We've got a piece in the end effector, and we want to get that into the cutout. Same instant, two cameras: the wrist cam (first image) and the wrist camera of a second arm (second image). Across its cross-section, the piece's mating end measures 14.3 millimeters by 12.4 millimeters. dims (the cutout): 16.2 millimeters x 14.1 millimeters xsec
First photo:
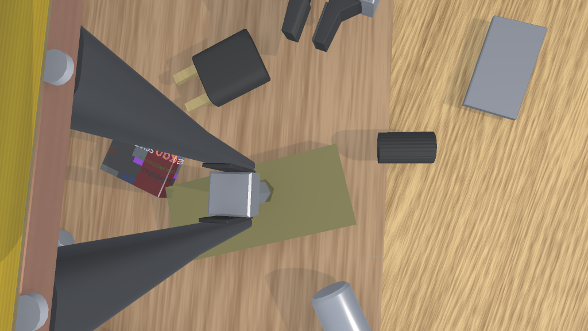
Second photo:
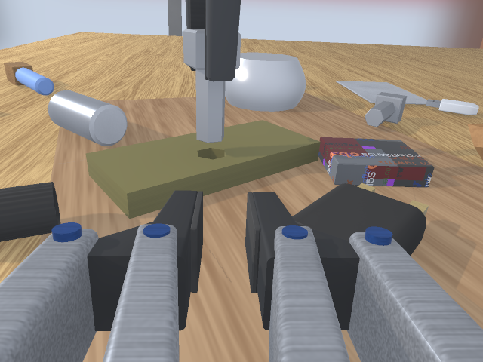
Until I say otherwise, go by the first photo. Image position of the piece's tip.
(259, 192)

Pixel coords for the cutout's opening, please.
(261, 191)

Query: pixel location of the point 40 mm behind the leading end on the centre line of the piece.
(236, 193)

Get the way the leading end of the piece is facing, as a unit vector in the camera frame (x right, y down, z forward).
[0.17, 0.06, 0.98]

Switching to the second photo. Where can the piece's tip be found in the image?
(210, 138)

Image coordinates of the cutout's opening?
(211, 153)

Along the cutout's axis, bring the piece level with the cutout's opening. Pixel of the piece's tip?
(210, 153)

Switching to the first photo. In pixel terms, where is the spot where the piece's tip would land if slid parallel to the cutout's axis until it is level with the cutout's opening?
(262, 192)

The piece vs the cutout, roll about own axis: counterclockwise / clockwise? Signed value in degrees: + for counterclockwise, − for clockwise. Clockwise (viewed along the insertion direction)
-15

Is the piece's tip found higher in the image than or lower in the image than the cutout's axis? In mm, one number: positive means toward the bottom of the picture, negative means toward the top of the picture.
0.4

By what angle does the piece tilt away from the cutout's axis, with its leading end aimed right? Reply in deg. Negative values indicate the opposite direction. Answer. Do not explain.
1

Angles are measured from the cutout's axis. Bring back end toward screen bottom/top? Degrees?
Toward screen top, 2°

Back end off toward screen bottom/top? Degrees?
Toward screen bottom, 2°
